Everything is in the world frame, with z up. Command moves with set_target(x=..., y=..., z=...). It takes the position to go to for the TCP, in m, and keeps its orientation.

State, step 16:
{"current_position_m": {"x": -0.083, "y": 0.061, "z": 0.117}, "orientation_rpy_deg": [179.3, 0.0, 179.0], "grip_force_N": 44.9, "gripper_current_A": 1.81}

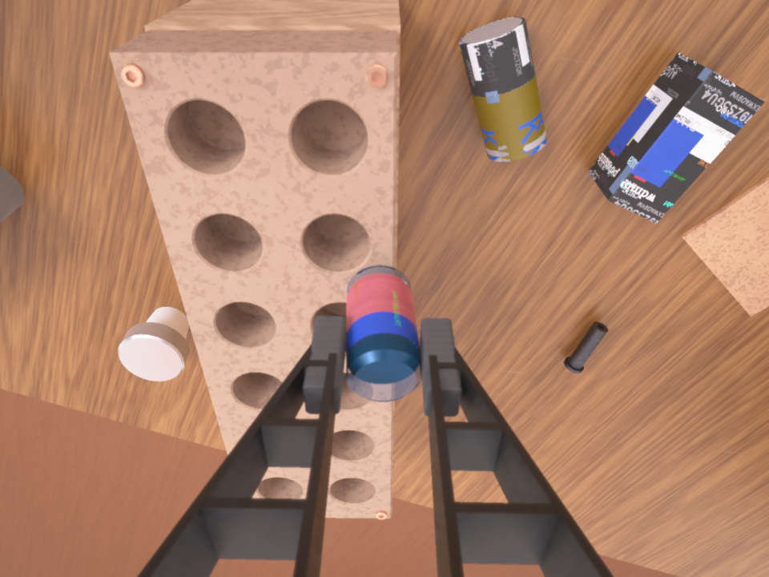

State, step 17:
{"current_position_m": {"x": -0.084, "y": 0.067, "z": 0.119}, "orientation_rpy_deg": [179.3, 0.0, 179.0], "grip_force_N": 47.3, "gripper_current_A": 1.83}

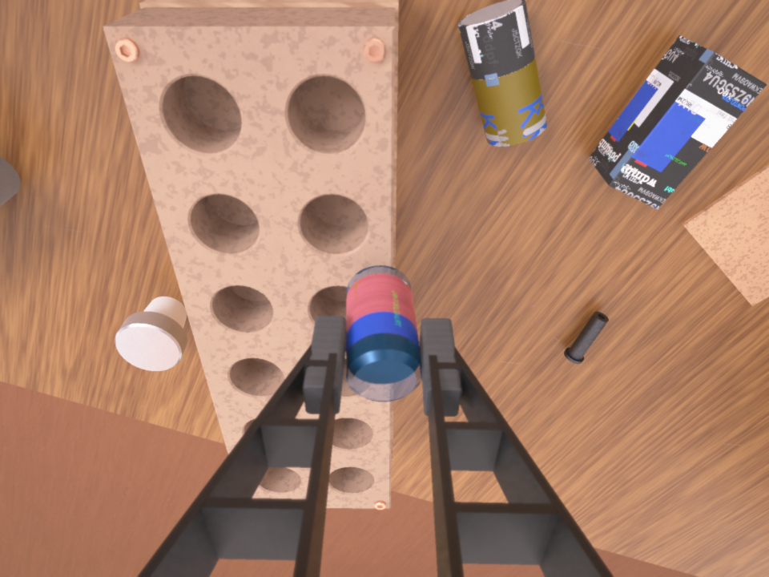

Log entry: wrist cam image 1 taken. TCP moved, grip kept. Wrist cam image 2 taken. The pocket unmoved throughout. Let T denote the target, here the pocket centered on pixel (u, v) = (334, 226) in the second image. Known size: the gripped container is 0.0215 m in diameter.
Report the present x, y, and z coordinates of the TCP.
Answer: {"x": -0.084, "y": 0.067, "z": 0.119}

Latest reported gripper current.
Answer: 1.83 A

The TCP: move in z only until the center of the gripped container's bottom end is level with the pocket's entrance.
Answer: set_target(x=-0.084, y=0.067, z=0.110)

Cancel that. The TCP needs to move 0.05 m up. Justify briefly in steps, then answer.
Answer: Now at {"x": -0.084, "y": 0.067, "z": 0.119}
Move by {"x": 0.000, "y": 0.000, "z": 0.050}
x: -0.084 + 0.000 = -0.084
y: 0.067 + 0.000 = 0.067
z: 0.119 + 0.050 = 0.169
Answer: set_target(x=-0.084, y=0.067, z=0.169)

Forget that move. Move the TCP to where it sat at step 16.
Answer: set_target(x=-0.083, y=0.061, z=0.117)
